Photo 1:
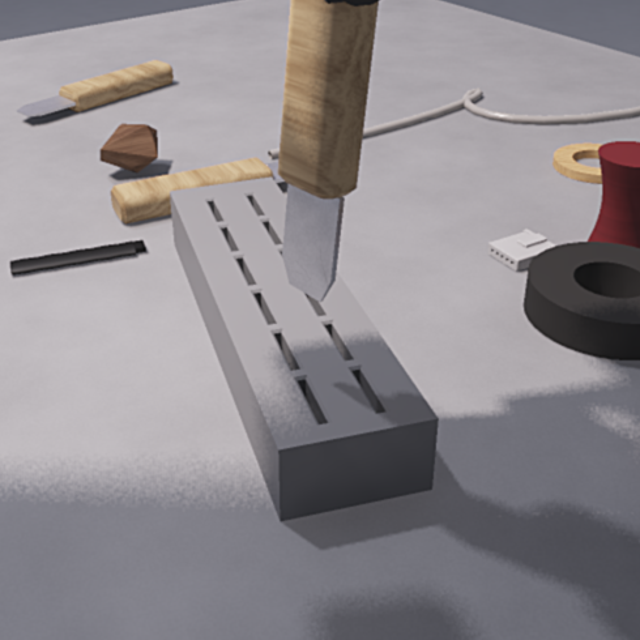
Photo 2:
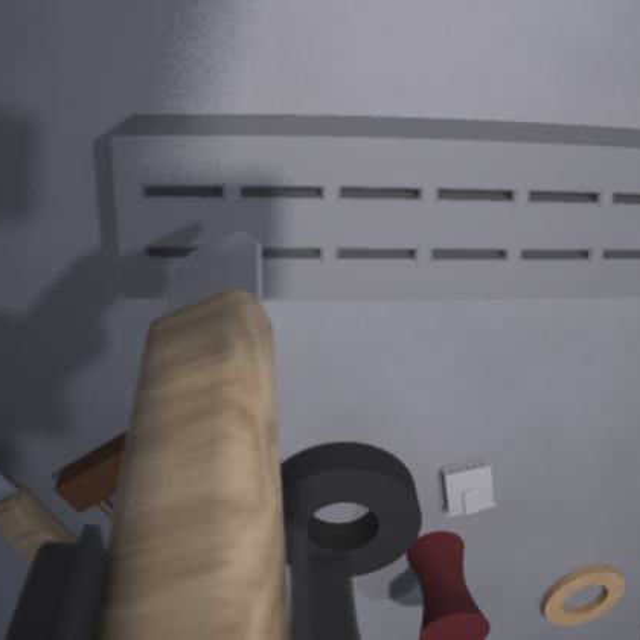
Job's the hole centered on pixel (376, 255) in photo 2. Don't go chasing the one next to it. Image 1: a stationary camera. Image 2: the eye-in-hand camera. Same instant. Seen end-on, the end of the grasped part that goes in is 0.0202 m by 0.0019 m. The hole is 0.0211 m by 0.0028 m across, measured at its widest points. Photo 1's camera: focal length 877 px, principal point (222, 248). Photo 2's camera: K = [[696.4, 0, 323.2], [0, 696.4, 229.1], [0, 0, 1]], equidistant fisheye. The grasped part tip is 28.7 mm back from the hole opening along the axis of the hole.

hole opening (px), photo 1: (313, 298)
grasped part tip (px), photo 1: (305, 292)
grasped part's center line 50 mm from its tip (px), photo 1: (322, 124)
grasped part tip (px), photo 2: (217, 242)
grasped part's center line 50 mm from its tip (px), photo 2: (205, 389)
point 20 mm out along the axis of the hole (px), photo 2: (386, 288)
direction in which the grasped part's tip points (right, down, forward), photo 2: [-0.09, -0.46, 0.88]
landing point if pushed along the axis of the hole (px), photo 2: (228, 200)
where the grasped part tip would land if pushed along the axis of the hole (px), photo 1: (306, 372)
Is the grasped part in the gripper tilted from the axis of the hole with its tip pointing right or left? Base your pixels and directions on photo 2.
left
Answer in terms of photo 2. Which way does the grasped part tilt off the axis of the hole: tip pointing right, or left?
left
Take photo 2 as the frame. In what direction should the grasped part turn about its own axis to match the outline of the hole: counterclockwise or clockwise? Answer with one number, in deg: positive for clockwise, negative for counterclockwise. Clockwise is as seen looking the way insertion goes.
25
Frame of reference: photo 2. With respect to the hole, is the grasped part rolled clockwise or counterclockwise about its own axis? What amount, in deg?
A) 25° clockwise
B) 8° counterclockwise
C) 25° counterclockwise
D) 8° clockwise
C
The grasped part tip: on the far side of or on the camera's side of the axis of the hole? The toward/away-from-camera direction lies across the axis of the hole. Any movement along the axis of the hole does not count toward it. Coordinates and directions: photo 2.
camera's side
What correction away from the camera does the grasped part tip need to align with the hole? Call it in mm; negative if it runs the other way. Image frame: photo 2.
18
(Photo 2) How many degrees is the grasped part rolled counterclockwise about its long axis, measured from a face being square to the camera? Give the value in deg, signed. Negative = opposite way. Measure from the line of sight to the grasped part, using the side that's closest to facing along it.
32
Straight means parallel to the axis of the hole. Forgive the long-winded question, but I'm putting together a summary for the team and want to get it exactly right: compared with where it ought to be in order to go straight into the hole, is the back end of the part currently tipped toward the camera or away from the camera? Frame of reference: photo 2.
Away
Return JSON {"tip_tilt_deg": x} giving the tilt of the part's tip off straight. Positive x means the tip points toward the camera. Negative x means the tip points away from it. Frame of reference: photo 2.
{"tip_tilt_deg": 6}
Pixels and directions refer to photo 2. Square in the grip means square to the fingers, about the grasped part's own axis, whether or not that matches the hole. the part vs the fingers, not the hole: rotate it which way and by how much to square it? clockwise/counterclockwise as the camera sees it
clockwise, 25°
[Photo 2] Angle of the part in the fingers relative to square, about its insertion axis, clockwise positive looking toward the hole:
-25°
